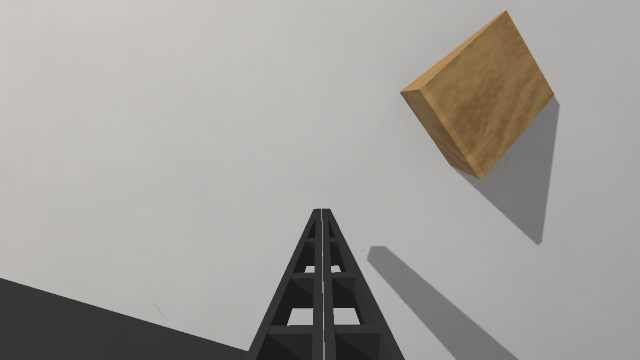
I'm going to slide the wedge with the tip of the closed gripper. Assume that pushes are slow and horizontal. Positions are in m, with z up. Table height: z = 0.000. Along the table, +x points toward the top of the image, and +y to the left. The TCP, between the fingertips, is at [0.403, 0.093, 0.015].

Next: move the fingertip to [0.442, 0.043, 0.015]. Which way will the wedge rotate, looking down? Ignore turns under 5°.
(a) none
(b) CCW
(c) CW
a
